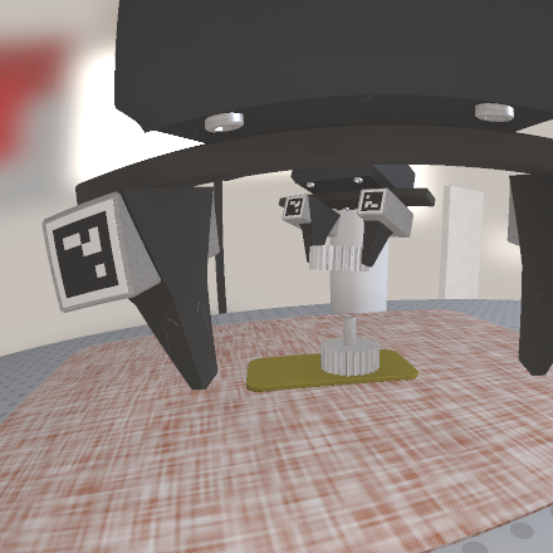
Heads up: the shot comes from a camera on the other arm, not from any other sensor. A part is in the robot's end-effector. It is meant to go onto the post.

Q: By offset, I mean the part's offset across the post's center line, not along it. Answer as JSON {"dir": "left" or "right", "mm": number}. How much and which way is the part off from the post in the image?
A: {"dir": "left", "mm": 7.3}
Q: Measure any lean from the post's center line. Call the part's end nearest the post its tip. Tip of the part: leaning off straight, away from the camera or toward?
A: Toward
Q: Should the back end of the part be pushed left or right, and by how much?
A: Left, 3°
